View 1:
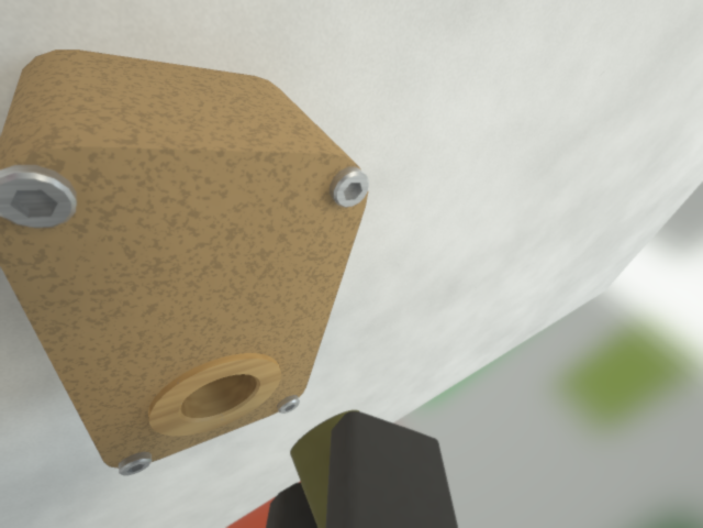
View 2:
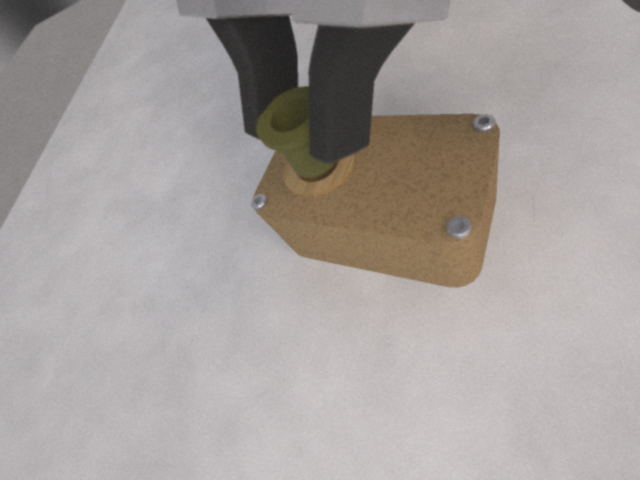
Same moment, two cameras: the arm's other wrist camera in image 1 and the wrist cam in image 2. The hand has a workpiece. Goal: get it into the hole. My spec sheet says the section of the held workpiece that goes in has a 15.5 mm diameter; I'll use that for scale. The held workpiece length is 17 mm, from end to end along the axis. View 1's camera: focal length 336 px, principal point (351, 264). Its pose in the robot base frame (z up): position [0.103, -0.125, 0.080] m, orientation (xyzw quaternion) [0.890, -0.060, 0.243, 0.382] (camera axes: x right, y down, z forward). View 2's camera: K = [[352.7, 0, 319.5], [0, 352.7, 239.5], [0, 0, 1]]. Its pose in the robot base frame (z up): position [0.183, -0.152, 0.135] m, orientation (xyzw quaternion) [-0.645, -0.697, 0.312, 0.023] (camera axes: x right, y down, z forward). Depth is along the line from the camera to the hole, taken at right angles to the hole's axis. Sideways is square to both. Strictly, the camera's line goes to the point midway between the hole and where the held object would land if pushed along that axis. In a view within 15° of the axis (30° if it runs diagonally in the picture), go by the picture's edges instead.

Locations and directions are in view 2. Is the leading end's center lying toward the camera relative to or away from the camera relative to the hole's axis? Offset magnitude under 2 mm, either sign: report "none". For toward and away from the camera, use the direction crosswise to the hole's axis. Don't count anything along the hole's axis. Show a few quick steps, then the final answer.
View 2: leading end at (315, 156), hole at (317, 162)
View 1: leading end at (326, 433), hole at (221, 398)
Let g be the gap along the axis, d the offset away from view 2's camera, and s the offset to the right in view 2
s ≈ 0.4 mm
In view 2 it looks 1.8 mm out along the axis: 0.73 g + 0.68 d = 1.8
In view 1 it looks 16.3 mm across the axis (right is positive): -0.8 d - 0.6 s = 16.3
Solving: g = 21.7 mm, d = -20.7 mm
=> Toward
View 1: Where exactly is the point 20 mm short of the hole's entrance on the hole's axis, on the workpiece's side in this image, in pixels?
(246, 485)
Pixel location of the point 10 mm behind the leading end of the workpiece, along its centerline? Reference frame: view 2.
(301, 133)
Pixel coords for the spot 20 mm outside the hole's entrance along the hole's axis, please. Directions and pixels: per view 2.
(295, 125)
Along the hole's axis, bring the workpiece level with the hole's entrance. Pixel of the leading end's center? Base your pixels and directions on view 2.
(338, 197)
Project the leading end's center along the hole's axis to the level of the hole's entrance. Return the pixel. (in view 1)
(286, 345)
